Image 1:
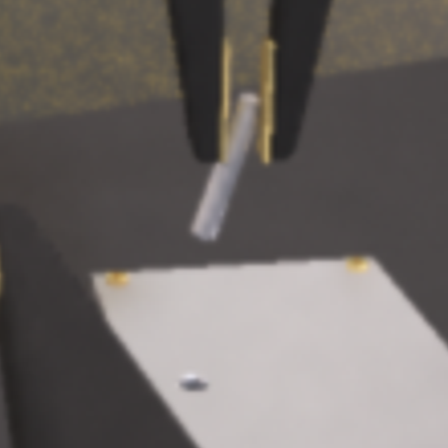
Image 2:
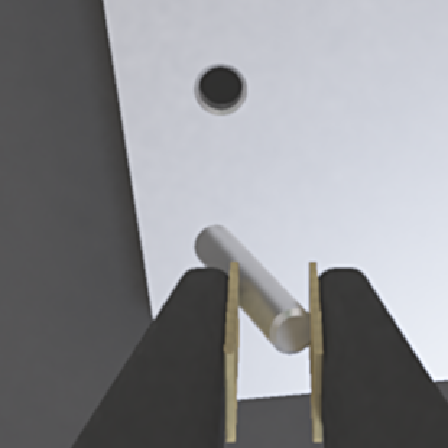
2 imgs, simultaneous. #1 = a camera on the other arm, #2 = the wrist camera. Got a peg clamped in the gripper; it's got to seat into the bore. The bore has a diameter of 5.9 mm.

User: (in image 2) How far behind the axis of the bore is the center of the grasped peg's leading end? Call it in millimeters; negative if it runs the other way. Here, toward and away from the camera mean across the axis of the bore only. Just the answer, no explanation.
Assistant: 7
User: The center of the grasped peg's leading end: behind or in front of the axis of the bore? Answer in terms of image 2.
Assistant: Behind
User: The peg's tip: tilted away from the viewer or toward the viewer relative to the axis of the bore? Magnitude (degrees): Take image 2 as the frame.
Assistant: 6 deg away
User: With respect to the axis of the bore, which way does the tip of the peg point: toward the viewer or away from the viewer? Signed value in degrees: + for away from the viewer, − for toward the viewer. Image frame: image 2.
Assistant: 6
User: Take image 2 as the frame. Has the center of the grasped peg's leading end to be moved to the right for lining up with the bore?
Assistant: No
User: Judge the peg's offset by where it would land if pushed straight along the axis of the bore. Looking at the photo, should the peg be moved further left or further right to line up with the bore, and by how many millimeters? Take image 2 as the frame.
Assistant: Further left, 1 mm
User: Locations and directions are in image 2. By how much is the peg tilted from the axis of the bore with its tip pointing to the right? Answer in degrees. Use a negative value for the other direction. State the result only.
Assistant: -17
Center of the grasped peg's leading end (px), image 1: [202, 235]
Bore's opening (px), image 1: [193, 383]
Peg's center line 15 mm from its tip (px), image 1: [228, 164]
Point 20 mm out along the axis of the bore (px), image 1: [196, 297]
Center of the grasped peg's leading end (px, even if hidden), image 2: [213, 243]
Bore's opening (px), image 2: [220, 89]
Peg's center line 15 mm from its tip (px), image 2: [252, 287]
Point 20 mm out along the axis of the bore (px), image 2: [215, 138]
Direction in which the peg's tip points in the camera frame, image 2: [-0.31, -0.37, 0.87]
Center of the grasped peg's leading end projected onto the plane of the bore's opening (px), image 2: [222, 139]
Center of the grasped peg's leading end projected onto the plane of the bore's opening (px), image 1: [197, 398]
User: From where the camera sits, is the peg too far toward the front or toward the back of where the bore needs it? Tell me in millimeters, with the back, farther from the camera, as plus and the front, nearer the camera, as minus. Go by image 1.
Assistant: -7 mm
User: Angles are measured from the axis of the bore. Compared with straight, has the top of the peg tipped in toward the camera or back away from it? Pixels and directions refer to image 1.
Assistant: It has tipped 6 degrees back away from the camera.
